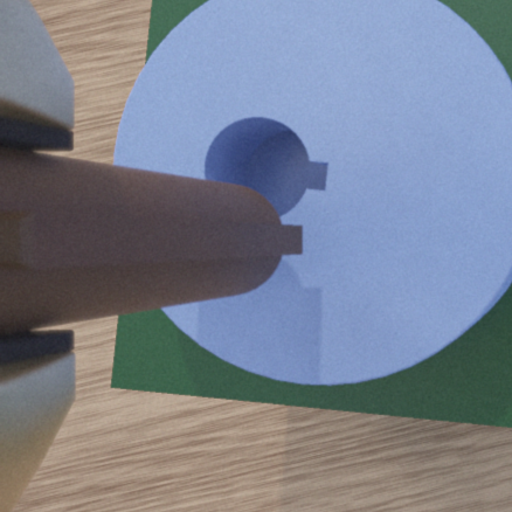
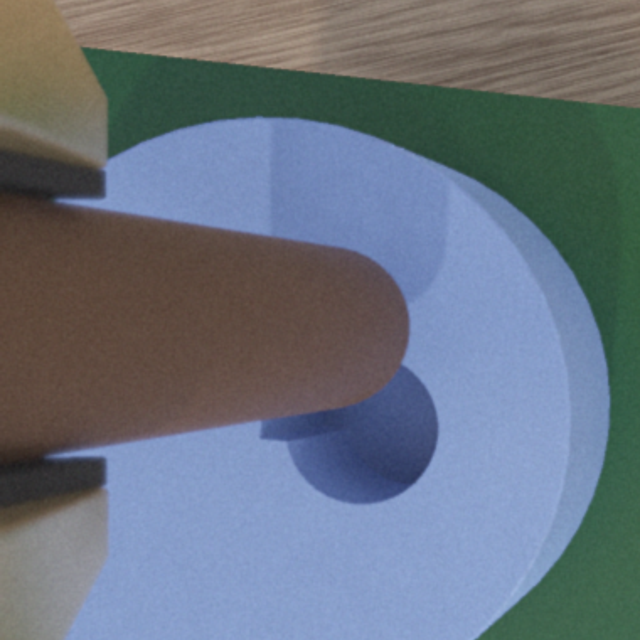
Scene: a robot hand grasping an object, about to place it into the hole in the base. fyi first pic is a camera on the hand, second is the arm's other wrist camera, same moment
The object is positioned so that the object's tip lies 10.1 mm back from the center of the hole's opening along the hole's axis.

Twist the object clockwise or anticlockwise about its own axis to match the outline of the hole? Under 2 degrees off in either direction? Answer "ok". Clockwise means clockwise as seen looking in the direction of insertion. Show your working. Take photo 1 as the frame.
Across its tip, its midline runs from (229, 188) to (229, 291)
Matched to the hole, that would run from (235, 188) to (224, 291)
So it's rolled about 6° anticlockwise
Answer: clockwise
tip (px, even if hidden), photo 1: (229, 240)
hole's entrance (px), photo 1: (257, 169)
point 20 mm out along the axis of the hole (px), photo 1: (205, 157)
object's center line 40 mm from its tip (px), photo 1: (79, 240)
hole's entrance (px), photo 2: (362, 428)
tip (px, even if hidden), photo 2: (331, 327)
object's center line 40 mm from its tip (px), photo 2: (114, 327)
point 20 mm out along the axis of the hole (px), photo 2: (285, 445)
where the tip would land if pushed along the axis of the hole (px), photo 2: (366, 327)
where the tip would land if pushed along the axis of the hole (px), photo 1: (254, 239)
